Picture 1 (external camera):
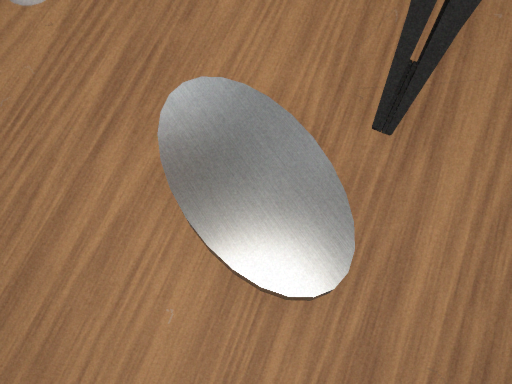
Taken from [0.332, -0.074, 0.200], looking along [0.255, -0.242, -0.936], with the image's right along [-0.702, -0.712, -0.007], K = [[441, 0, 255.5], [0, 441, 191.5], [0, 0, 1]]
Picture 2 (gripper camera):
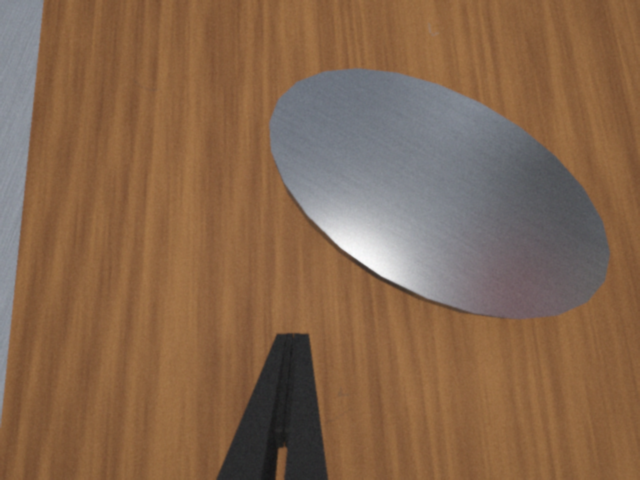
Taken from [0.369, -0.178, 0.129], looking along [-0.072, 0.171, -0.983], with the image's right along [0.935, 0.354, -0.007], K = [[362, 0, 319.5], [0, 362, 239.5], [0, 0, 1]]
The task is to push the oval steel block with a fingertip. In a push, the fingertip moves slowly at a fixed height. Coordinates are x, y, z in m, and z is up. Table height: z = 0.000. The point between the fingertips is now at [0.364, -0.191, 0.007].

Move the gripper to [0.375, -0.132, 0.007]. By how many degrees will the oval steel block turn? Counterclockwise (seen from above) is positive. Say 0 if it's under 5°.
-14
